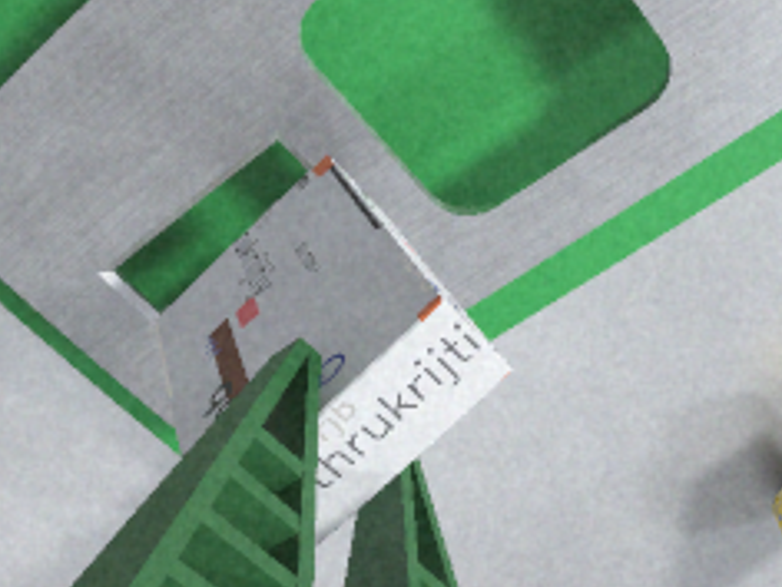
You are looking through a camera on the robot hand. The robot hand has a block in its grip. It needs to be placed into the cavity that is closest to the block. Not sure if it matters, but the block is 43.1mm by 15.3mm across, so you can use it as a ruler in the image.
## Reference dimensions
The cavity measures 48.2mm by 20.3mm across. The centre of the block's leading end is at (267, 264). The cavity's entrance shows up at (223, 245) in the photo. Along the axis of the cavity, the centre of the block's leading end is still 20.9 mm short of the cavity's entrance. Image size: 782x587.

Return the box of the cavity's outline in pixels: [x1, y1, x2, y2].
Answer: [110, 143, 346, 336]
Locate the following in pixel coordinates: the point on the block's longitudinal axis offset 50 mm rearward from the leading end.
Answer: (331, 400)
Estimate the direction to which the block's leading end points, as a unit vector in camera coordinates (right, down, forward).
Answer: [-0.31, -0.42, 0.85]
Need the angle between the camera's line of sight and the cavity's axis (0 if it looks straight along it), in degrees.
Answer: 33°
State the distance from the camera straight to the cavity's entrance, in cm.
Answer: 21.3 cm
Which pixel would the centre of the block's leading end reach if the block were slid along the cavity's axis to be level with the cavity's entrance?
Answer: (280, 207)
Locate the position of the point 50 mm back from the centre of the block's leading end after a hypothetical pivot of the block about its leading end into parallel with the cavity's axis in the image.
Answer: (226, 456)
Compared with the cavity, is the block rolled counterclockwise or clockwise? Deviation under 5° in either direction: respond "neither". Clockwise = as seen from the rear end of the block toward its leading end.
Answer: neither
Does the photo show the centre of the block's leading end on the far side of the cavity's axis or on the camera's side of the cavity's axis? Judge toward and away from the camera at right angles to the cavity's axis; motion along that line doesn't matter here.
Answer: camera's side
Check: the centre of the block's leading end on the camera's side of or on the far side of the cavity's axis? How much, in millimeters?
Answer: camera's side, 12.2 mm
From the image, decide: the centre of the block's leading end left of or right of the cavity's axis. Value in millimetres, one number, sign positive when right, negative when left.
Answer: +9.1
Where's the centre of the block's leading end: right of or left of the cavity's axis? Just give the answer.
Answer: right
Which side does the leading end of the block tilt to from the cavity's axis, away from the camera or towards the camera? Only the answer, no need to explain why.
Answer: away
